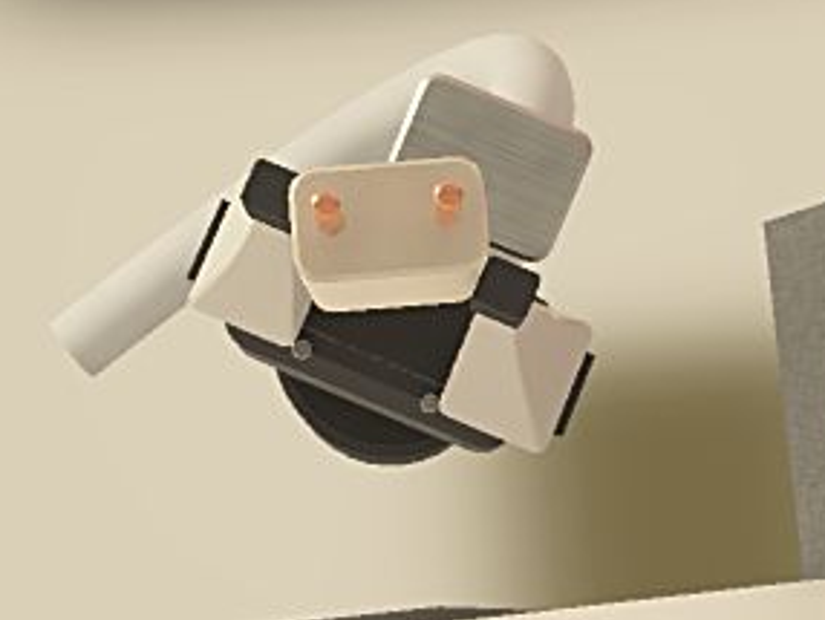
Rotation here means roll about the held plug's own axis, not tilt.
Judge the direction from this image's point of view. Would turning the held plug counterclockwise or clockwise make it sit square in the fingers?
clockwise

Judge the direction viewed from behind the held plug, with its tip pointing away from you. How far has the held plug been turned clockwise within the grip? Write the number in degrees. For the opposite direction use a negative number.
27.6
